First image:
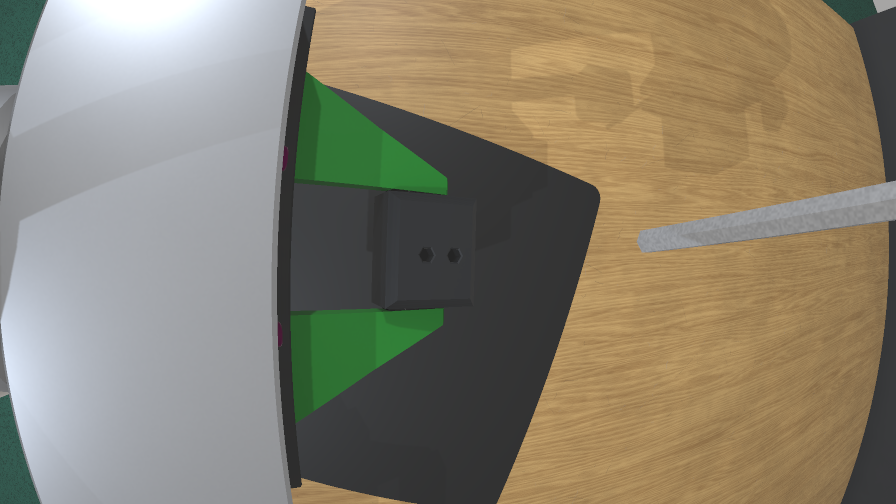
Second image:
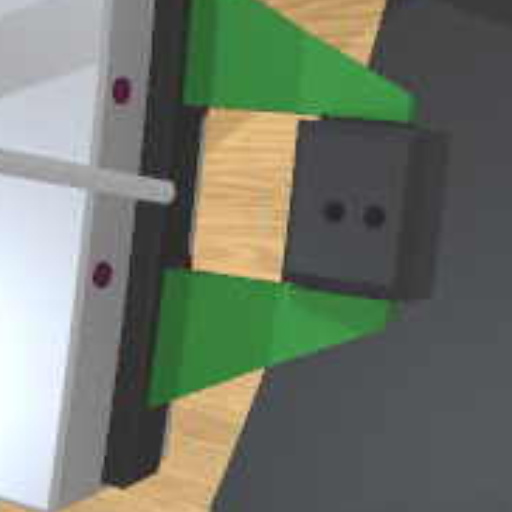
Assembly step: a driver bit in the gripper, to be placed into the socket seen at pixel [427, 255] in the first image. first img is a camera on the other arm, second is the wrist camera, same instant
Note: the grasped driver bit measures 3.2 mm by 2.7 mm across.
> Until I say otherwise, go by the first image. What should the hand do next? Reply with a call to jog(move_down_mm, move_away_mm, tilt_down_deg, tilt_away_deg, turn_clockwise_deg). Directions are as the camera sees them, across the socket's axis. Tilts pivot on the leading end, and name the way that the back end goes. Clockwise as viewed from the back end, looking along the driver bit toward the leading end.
jog(2.9, -3.1, 5, 10, 2)
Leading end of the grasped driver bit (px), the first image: (644, 241)
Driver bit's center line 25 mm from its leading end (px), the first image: (828, 212)
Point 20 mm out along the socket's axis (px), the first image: (464, 256)
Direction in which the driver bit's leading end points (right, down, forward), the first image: [-0.27, 0.08, 0.96]
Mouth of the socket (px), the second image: (334, 212)
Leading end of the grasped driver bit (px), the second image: (167, 192)
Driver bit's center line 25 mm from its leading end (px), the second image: (22, 165)
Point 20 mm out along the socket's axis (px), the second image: (286, 212)
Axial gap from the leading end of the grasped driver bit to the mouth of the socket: 0.0629 m
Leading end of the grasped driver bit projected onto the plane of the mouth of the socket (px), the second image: (351, 197)
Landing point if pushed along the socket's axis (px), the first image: (438, 244)
